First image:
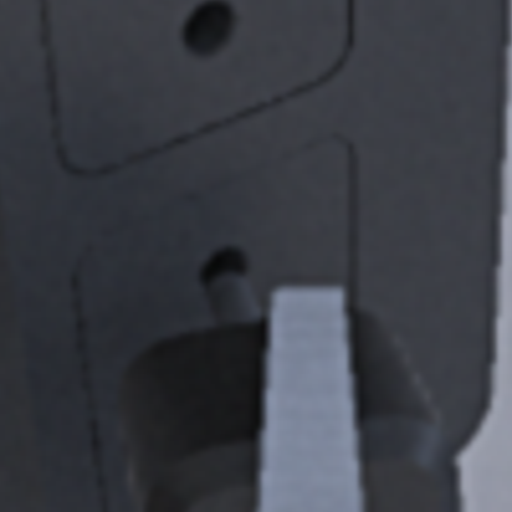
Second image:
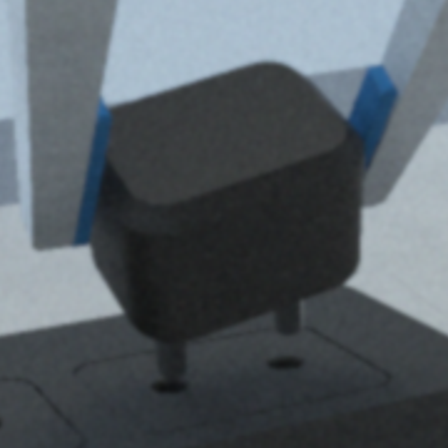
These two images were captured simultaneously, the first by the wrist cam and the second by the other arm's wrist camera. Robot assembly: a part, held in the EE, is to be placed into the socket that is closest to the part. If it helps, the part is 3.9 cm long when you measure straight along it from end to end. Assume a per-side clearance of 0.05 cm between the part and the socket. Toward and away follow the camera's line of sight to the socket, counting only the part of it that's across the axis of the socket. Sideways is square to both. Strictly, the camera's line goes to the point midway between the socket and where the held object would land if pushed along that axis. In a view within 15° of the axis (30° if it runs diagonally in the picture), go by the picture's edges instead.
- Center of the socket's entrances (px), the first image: (227, 343)
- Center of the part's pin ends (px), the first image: (238, 372)
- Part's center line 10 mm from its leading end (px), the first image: (256, 425)
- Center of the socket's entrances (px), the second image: (229, 374)
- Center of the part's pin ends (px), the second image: (231, 349)
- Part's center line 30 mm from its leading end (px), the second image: (221, 186)
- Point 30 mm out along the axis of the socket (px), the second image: (218, 172)
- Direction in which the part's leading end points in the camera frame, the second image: [0.02, 0.61, 0.80]
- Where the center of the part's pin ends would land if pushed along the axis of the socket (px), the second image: (233, 377)
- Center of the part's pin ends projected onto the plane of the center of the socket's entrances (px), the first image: (213, 348)
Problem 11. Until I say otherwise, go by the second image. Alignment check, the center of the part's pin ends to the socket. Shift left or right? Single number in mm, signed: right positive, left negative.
-0.5
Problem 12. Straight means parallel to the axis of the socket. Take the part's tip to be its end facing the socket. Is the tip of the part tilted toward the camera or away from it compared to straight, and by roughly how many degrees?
Away from the camera, 26°
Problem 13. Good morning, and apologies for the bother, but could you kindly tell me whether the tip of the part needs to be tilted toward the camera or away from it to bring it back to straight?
Toward
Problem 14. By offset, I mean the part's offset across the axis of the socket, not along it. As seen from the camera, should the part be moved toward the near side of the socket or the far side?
far
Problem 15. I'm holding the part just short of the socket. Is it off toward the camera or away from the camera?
It's off toward the camera.
